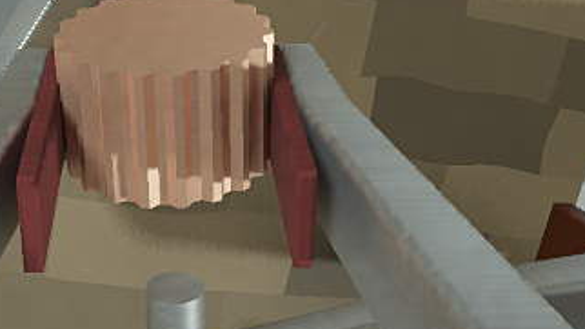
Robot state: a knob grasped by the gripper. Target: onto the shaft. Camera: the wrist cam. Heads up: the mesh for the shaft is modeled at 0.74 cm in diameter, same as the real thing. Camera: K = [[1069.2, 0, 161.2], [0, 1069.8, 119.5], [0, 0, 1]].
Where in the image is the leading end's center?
(168, 153)
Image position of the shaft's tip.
(174, 287)
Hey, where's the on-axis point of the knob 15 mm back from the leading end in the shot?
(163, 45)
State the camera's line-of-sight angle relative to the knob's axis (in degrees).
61 deg
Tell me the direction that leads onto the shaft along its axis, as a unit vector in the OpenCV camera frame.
[0.02, 0.91, 0.41]
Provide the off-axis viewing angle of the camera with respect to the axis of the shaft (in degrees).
57 deg
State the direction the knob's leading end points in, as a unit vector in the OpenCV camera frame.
[0.04, 0.89, 0.46]
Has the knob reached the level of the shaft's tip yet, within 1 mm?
No
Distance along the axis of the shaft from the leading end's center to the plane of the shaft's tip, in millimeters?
15 mm
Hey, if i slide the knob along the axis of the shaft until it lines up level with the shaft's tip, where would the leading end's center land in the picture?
(170, 254)
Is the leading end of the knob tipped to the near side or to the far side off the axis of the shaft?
Far side
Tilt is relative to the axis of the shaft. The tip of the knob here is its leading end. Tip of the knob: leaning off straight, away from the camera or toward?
Away
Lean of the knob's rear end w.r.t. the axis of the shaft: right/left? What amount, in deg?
Left, 1 deg
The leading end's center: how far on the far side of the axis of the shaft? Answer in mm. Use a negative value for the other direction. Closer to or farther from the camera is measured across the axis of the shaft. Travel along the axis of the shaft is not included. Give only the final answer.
8
